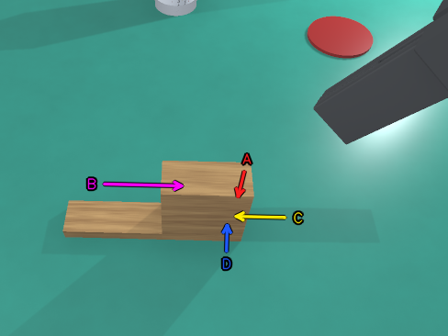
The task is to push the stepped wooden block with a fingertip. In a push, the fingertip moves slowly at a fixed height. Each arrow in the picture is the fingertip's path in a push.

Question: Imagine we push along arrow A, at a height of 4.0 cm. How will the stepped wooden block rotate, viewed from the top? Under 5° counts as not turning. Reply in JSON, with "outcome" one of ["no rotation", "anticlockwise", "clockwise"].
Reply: {"outcome": "clockwise"}

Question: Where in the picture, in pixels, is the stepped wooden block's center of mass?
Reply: [189, 205]

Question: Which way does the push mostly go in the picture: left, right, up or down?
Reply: down
